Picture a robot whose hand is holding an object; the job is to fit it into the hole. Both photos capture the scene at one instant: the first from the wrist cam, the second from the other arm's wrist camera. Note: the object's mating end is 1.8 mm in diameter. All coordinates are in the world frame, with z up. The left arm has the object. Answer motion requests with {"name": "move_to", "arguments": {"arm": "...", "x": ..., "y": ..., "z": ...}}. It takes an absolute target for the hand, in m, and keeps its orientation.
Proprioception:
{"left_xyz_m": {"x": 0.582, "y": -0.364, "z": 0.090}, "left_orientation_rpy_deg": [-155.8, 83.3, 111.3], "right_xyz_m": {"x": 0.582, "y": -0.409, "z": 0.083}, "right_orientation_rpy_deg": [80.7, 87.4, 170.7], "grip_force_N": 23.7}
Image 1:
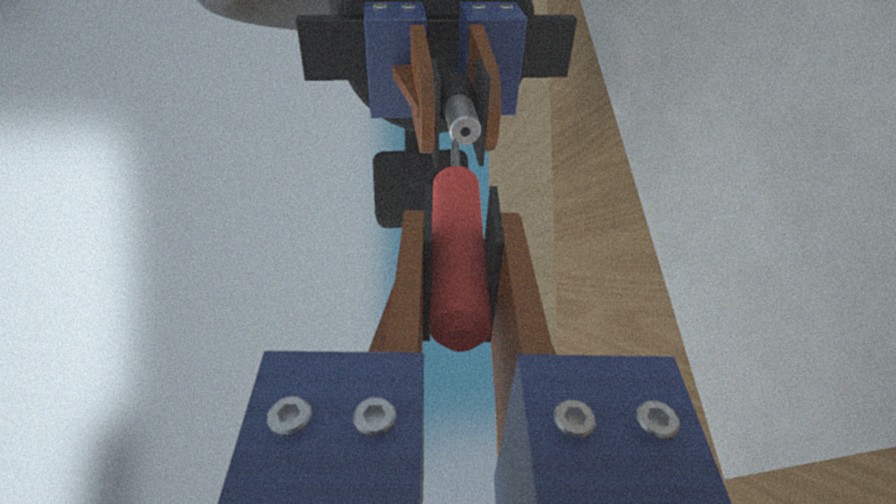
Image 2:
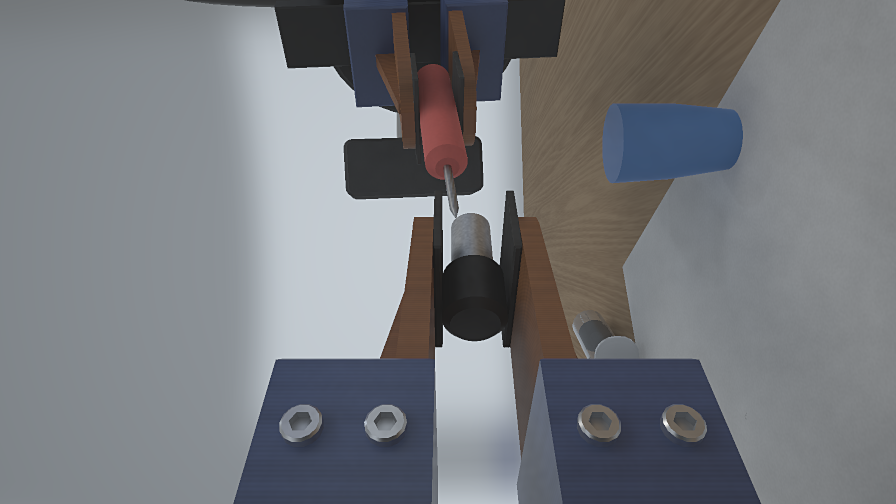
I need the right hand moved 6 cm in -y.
{"name": "move_to", "arguments": {"arm": "right", "x": 0.582, "y": -0.469, "z": 0.083}}
